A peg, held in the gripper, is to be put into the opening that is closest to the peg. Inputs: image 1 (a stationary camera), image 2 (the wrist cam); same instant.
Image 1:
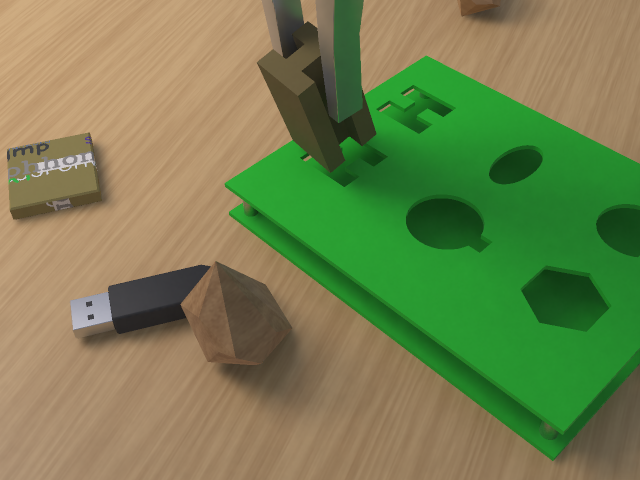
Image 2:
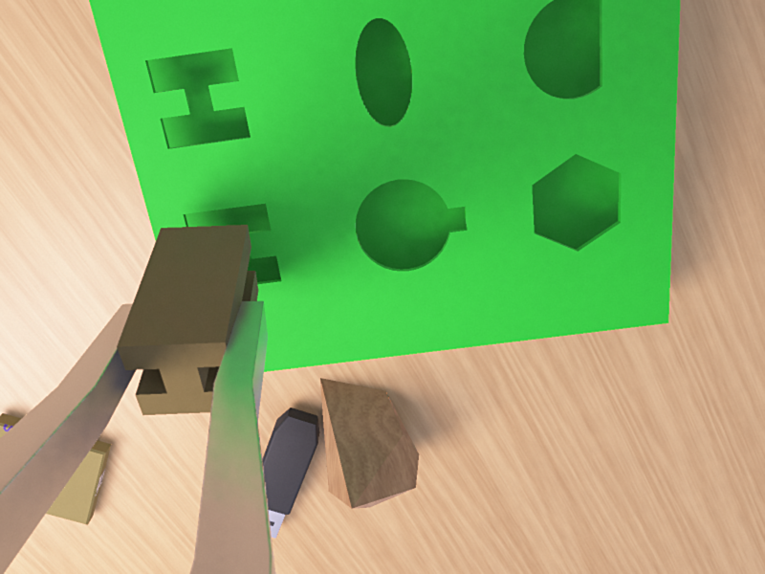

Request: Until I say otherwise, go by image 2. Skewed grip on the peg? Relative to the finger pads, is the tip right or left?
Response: Left

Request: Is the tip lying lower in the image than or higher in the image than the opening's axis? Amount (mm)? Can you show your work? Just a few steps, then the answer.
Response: Tip at (211, 260), opening at (233, 248)
Gap along the axis ≈ 6.6 mm
Pushed straight in, it lands at (217, 251)
Its miss has a component of 3.3 px down in the image
Scale that way ≈ 3.67 px/mm
Offset = 3.3 / 3.67 = 0.9 mm
Answer: Lower, 0.9 mm

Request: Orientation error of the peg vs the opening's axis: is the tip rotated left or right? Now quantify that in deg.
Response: Left, 3 deg

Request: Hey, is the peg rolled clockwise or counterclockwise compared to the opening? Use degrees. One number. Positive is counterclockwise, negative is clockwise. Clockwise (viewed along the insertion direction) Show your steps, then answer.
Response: Across its tip, its midline runs from (170, 261) to (253, 258)
Matched to the opening, that would run from (171, 265) to (252, 255)
So it's rolled about 7° clockwise
Answer: -7

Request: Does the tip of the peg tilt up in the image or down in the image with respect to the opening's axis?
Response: Up

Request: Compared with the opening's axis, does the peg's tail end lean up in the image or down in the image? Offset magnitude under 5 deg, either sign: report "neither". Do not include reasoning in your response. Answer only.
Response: Down

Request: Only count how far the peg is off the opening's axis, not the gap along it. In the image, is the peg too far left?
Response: Yes

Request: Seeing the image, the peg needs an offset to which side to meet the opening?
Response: The right
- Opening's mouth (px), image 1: (343, 157)
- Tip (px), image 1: (334, 137)
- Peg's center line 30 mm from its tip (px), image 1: (311, 79)
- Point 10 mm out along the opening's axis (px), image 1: (343, 134)
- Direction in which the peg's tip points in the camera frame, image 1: [0.25, 0.50, 0.83]
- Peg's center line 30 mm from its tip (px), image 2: (190, 345)
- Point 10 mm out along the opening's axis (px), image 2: (224, 261)
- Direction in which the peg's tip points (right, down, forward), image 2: [-0.05, -0.64, 0.76]
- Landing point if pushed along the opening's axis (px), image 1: (334, 152)

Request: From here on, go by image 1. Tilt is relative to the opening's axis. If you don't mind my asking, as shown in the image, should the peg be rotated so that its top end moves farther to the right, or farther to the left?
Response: Its top end should move 13° farther to the right.

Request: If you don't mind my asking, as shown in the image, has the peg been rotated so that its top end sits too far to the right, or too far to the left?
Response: Its top end sits 13° too far to the left.
